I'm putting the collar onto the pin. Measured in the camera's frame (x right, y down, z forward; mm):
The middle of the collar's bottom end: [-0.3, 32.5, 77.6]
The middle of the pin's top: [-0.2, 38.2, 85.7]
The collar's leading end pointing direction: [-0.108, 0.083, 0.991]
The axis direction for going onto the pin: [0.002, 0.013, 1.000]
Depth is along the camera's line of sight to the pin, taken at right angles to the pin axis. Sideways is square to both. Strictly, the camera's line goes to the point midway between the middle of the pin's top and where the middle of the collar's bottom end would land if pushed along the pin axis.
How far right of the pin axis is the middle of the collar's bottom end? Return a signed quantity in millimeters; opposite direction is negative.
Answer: -0.2
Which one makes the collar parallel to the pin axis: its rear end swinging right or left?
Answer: Left
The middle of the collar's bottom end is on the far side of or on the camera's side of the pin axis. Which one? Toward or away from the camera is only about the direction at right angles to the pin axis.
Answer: Camera's side
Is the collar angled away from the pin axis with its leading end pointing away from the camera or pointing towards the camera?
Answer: Away
